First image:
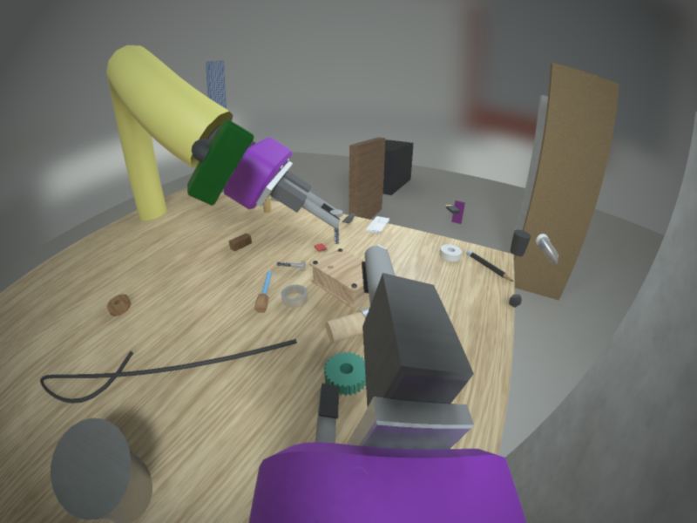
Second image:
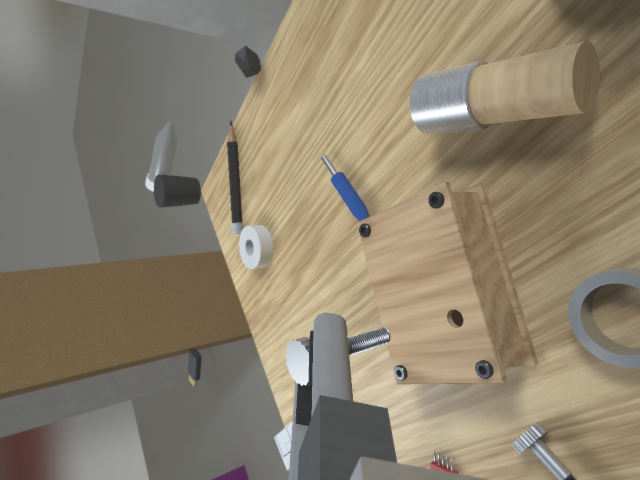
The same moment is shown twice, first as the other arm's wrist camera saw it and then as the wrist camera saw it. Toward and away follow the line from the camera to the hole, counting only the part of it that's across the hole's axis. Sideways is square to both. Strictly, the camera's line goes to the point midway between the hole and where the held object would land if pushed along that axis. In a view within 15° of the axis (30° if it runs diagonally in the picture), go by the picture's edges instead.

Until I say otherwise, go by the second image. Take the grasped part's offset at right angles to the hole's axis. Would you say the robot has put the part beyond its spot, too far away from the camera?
Yes
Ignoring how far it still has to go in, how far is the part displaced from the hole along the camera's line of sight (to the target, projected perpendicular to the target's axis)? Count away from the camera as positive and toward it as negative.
+10.5 mm
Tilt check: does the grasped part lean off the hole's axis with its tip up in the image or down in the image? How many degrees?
0 deg
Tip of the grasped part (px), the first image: (336, 243)
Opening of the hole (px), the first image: (330, 267)
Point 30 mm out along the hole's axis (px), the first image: (329, 245)
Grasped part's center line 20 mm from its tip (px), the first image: (336, 227)
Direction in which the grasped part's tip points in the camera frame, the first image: [0.00, 0.85, 0.53]
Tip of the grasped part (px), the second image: (385, 335)
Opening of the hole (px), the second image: (455, 318)
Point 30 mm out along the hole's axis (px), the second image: (405, 335)
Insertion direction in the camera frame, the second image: [0.78, -0.08, 0.62]
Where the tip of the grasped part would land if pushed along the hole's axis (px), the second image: (433, 320)
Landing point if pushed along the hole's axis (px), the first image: (337, 263)
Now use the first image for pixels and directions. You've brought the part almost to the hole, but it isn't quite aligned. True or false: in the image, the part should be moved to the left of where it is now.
True
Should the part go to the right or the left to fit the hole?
It should go to the left.
